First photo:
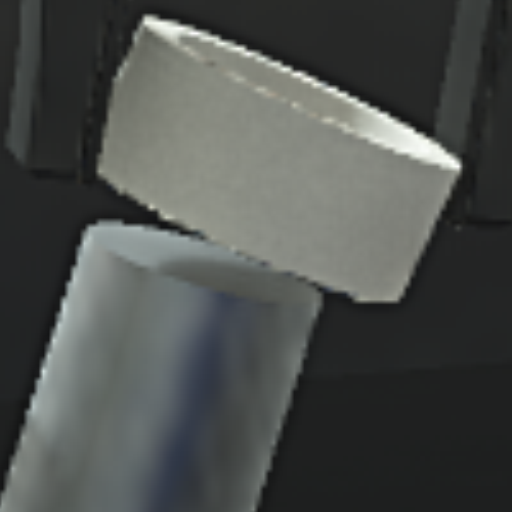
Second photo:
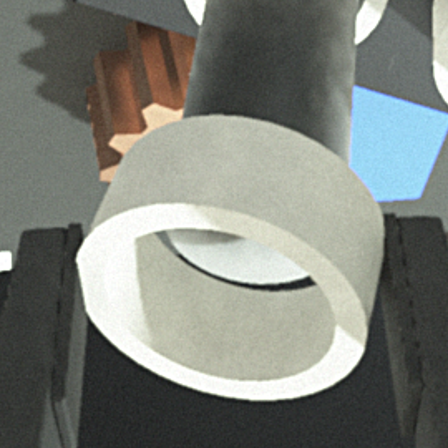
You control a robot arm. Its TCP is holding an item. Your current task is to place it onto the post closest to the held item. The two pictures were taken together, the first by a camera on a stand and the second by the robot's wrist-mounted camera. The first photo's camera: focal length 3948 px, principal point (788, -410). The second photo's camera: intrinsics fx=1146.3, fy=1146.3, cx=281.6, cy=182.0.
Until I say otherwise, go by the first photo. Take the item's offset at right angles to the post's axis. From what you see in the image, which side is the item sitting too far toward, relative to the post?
The right
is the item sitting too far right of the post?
yes
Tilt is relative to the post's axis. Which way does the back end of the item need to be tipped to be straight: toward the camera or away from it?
The back end needs to be tipped toward the camera.
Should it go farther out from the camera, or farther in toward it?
Farther out from the camera, 6.2 mm.
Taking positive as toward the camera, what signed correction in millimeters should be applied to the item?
-6.2 mm
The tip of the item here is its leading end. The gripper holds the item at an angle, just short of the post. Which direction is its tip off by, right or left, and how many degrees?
Left, 8 degrees
